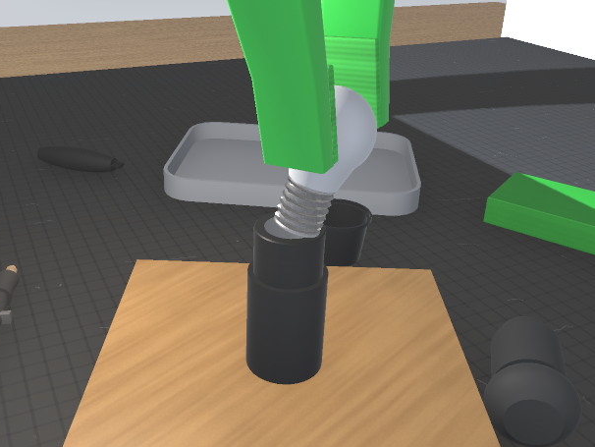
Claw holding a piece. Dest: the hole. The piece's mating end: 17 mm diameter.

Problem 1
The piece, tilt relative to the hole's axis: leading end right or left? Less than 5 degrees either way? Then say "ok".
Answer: left
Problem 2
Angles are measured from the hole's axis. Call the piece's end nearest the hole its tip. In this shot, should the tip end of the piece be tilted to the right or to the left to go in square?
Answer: It should be tilted to the right.
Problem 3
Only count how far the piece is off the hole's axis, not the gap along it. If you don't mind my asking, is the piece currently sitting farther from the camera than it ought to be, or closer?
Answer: closer
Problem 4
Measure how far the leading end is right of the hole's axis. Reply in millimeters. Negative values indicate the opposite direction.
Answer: 2.2
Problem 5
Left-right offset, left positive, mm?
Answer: -2.2 mm
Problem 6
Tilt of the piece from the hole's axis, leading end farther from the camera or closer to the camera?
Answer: closer
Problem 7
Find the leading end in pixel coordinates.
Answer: (296,226)
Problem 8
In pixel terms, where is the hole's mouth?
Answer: (290,226)
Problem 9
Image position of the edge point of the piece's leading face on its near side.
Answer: (296,235)
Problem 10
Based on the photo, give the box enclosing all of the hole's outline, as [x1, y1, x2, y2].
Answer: [264, 215, 315, 238]
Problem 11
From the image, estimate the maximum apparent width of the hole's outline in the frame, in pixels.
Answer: 51
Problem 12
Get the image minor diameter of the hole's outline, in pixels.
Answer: 24
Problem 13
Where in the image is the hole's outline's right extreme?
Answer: (315,227)
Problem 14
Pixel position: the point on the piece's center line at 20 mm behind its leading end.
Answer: (316,173)
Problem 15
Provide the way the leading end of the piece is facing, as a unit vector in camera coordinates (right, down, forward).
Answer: [-0.31, 0.90, 0.31]
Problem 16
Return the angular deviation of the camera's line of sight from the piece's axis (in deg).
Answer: 69
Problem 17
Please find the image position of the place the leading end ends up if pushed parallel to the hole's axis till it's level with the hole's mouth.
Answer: (295,240)
